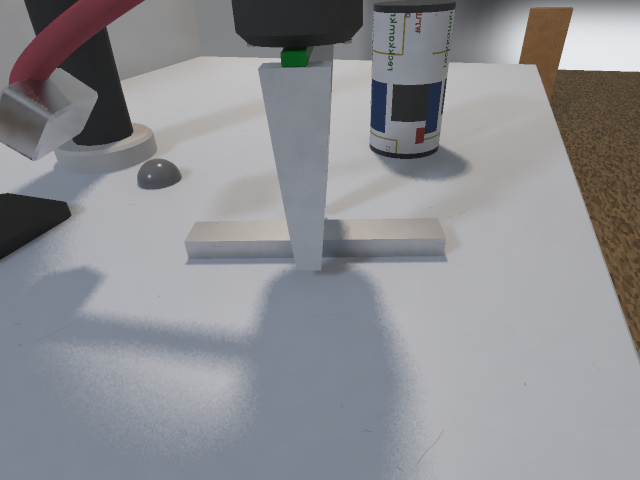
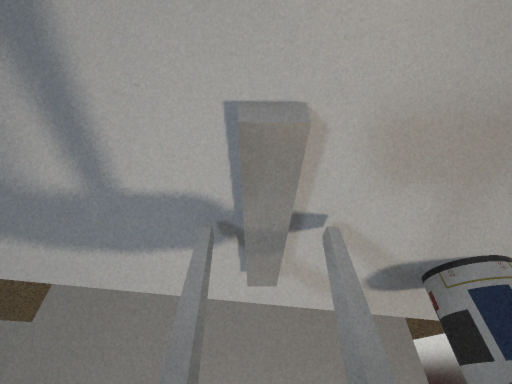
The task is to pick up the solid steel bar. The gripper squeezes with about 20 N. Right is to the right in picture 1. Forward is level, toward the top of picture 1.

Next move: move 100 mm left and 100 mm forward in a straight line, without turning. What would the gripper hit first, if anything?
The solid steel bar
